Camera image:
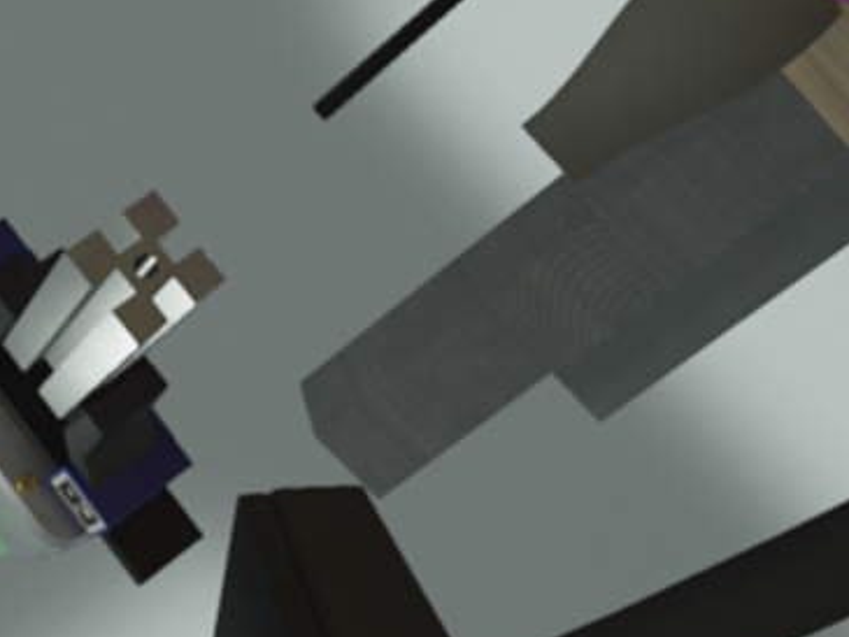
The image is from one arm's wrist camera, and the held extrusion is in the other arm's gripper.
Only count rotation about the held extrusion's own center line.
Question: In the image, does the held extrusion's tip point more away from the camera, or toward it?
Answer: toward
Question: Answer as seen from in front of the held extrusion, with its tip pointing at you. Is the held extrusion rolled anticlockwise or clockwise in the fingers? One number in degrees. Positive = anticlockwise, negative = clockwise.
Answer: 0
